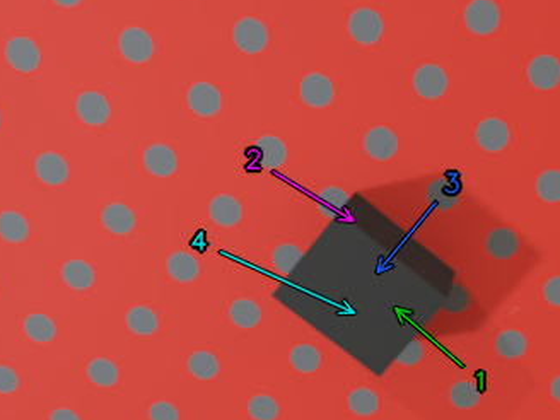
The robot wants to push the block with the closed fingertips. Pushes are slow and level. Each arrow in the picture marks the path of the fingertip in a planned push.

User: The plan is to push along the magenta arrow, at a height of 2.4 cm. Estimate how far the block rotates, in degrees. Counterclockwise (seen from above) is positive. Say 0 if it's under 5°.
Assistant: -17
